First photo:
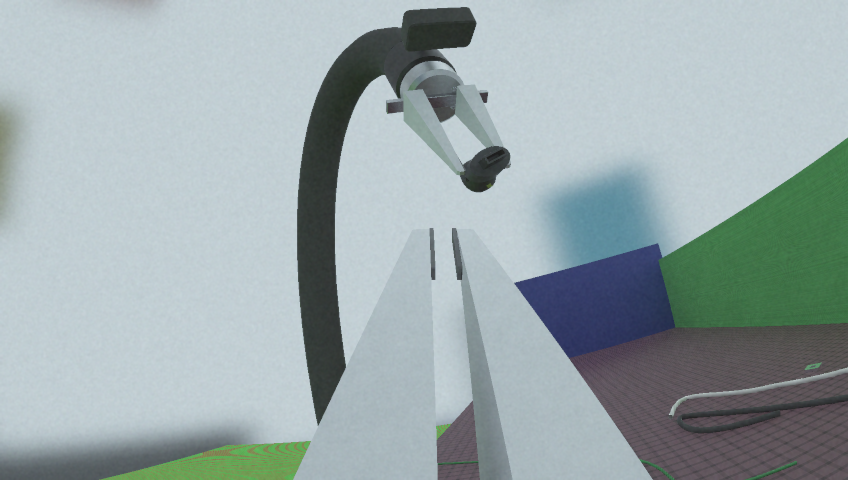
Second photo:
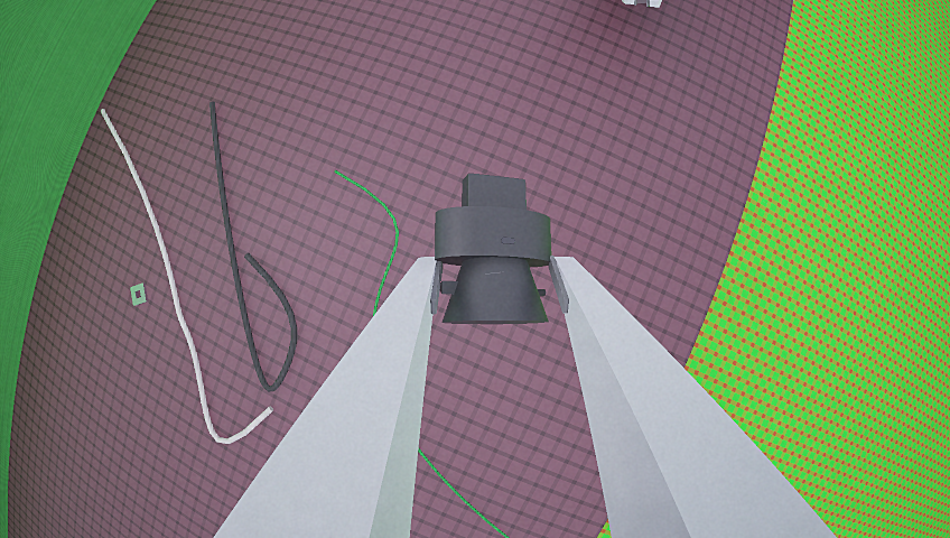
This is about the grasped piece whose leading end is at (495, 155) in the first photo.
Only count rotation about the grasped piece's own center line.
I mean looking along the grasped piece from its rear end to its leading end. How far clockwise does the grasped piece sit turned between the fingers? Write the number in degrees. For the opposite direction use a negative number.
18
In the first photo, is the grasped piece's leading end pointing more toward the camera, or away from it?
toward
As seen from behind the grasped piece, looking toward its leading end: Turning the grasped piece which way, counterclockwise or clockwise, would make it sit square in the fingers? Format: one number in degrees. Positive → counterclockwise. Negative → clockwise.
18
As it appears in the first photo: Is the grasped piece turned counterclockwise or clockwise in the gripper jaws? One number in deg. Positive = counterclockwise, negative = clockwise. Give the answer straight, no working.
18
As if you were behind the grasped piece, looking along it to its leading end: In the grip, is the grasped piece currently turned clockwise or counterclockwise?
clockwise
